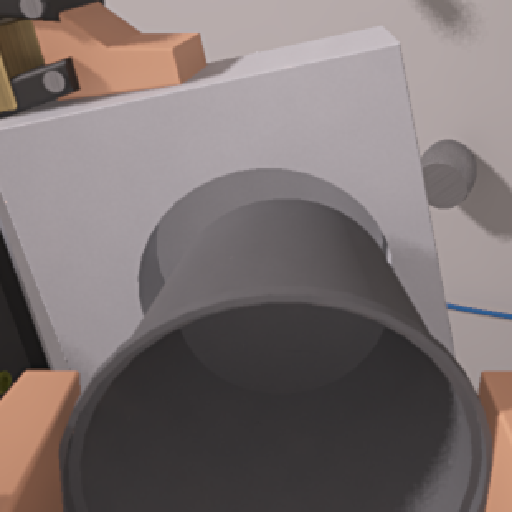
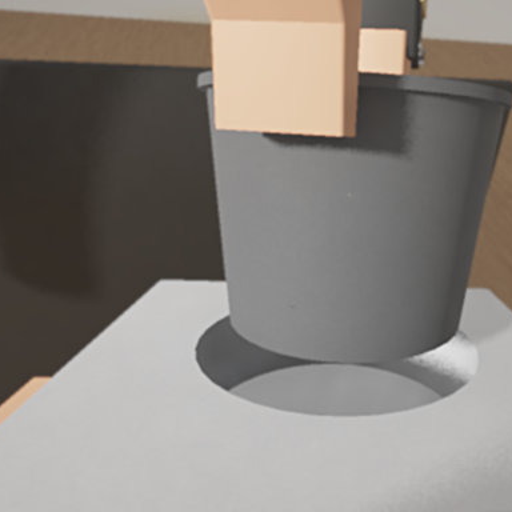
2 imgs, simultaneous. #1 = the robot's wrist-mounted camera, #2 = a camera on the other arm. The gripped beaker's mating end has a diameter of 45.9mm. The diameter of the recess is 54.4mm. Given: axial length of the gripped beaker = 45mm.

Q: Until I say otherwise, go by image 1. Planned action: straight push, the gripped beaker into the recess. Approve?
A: Not yet. Shift the gripped beaker 3.5 mm left. Then push it straight in.
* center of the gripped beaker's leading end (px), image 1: (284, 301)
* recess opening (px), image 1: (268, 287)
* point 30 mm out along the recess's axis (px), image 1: (261, 385)
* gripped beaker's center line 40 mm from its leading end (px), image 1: (281, 457)
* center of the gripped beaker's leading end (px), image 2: (346, 312)
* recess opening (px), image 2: (339, 340)
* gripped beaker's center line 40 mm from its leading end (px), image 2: (356, 116)
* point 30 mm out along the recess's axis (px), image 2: (347, 190)
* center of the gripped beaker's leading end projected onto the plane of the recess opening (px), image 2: (344, 333)
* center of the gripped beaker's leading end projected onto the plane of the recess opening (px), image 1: (284, 289)
